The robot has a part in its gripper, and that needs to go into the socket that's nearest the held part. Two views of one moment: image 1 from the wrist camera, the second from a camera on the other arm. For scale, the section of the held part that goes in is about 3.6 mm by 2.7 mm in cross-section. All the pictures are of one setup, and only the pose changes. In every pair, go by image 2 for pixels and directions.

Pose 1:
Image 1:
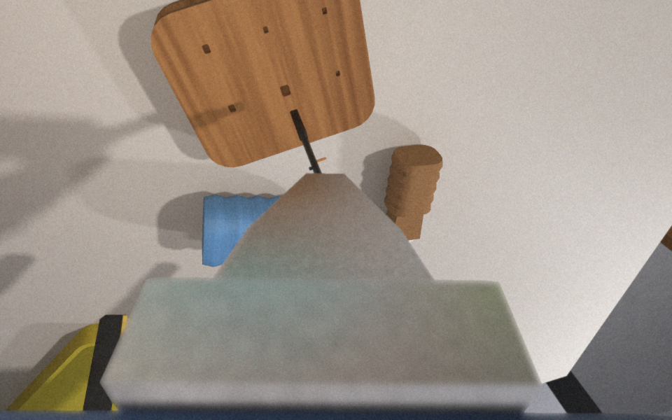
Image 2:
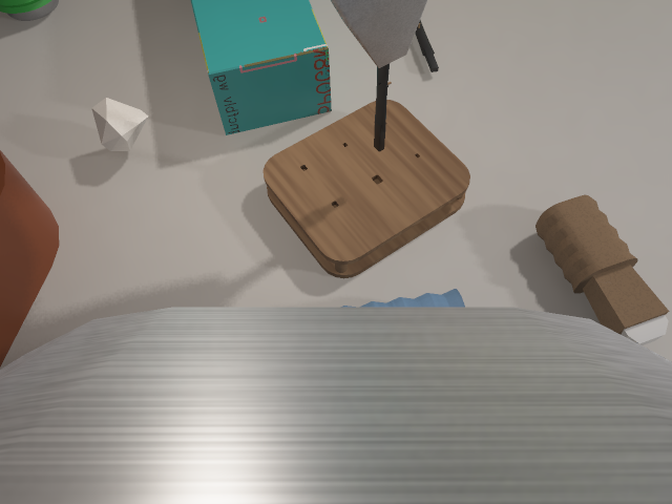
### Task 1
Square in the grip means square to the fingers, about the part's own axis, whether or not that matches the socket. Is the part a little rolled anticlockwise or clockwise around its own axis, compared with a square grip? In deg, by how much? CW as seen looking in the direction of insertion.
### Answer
Anticlockwise, 14°
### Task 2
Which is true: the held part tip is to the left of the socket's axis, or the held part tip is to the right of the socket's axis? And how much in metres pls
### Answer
0.0000 m
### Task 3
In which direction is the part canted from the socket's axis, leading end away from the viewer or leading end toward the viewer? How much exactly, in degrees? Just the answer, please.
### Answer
0°
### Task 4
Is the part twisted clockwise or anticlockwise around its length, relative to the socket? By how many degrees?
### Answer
0°
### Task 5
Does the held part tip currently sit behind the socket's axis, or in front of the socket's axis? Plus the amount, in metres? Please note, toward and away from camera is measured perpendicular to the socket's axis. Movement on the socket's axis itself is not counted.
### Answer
0.0000 m
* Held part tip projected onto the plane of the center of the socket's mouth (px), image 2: (377, 179)
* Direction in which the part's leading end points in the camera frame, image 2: [0.03, 0.50, 0.87]

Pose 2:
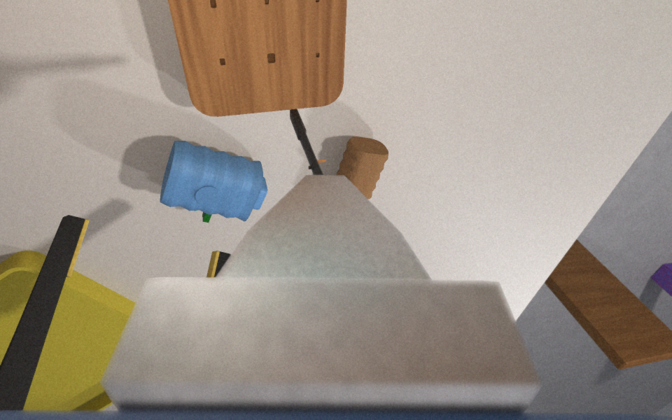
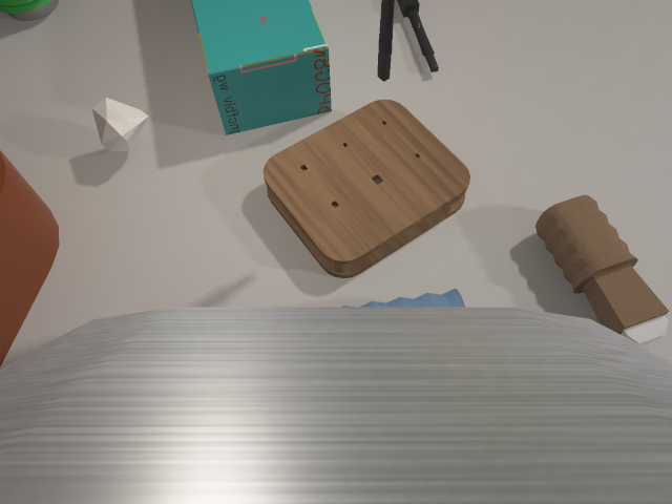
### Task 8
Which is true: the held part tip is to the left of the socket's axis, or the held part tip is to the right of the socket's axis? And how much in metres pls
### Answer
0.0000 m
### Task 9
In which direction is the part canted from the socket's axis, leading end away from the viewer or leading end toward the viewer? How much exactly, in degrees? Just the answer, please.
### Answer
0°
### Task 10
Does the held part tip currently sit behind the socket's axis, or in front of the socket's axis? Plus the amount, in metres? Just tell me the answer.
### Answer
0.0000 m
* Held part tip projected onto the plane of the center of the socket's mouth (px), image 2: (377, 179)
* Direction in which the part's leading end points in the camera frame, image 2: [0.03, 0.50, 0.87]

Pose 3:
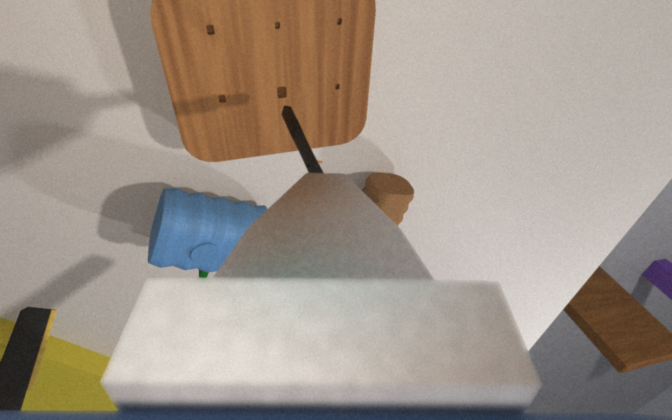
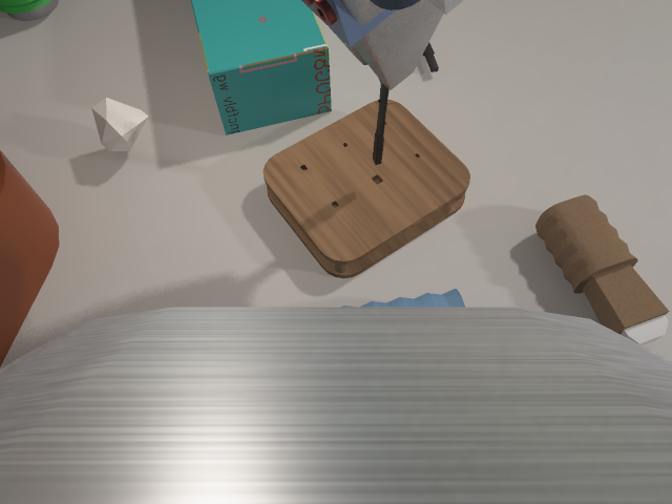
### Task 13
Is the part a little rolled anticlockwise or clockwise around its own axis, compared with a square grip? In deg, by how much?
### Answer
Clockwise, 18°
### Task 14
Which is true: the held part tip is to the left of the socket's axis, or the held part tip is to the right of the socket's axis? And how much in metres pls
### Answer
Left, 0.0005 m
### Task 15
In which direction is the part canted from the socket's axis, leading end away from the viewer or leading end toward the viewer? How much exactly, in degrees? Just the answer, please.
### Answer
Away, 1°
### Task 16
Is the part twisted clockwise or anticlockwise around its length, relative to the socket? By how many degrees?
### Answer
Clockwise, 18°
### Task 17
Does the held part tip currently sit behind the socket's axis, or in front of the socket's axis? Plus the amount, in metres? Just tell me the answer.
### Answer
In front, 0.0012 m
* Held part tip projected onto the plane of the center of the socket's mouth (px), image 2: (375, 181)
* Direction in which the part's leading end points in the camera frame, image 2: [0.00, 0.48, 0.88]
